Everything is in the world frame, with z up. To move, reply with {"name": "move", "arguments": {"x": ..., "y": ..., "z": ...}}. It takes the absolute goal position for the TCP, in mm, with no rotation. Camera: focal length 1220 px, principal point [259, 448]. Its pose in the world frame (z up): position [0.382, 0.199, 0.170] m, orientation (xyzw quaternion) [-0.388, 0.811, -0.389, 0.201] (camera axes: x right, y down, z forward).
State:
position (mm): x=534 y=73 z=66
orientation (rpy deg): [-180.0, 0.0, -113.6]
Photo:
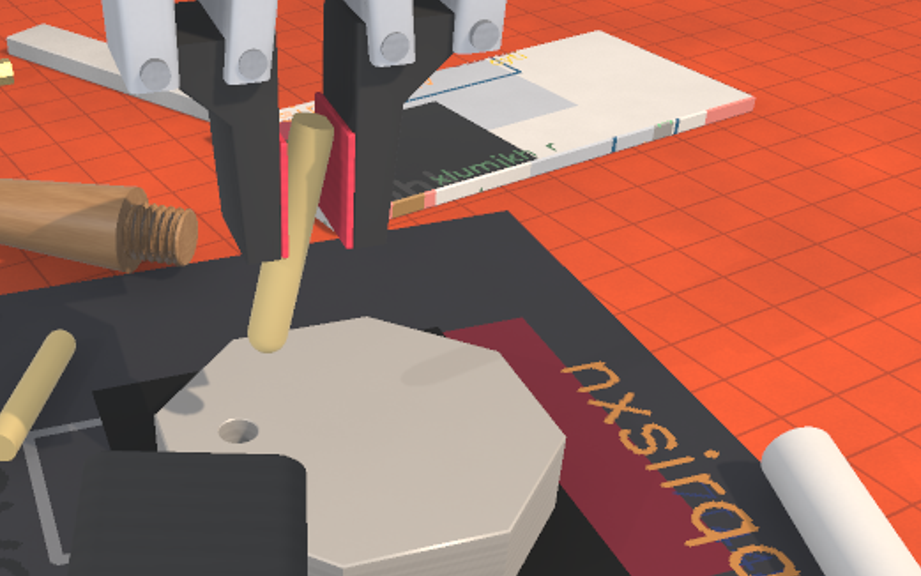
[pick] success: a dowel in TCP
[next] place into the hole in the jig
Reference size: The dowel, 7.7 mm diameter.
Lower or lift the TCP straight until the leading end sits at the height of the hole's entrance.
{"name": "move", "arguments": {"x": 534, "y": 73, "z": 44}}
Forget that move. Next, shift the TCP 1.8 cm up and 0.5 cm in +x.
{"name": "move", "arguments": {"x": 539, "y": 73, "z": 84}}
